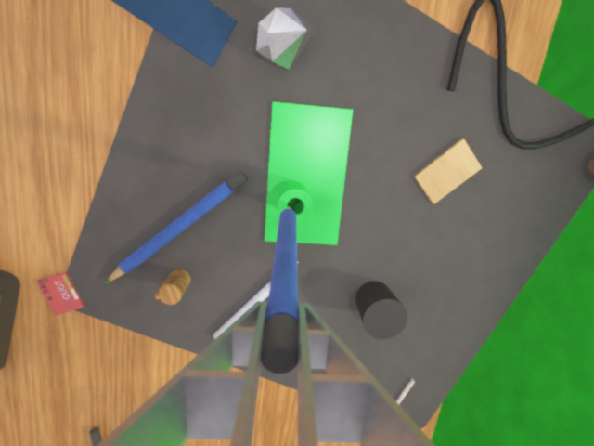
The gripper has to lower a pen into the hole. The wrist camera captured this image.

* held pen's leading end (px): [288, 207]
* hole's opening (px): [295, 206]
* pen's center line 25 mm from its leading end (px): [287, 218]
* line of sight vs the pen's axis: 16 degrees
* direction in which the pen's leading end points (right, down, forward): [-0.03, -0.31, 0.95]
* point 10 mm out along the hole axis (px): [296, 210]
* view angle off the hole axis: 14 degrees
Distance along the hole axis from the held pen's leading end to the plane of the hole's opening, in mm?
Hard to tell when looking along the axis: roughly 1 to 25 mm. A look from the side would settle it.
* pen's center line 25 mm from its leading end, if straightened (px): [289, 216]
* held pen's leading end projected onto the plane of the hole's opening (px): [288, 205]
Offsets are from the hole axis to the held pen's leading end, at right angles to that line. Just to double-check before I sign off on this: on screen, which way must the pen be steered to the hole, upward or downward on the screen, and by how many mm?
Downward, 1.1 mm
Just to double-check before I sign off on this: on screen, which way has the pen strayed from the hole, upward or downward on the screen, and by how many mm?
Upward, 1.1 mm
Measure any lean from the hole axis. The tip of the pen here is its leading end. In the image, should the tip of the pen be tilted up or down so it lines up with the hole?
down
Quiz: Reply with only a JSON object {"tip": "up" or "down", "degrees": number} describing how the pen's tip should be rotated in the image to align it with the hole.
{"tip": "down", "degrees": 3}
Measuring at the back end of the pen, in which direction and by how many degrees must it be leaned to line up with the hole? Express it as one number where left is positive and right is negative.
-3°
